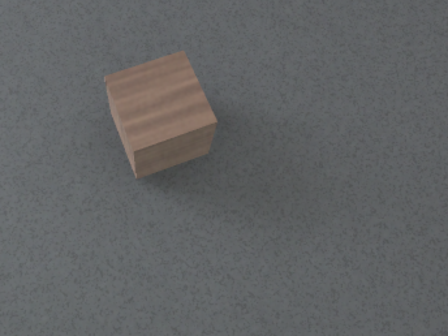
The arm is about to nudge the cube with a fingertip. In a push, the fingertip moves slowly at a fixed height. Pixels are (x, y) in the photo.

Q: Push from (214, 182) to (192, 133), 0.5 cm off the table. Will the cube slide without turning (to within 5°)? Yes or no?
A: No
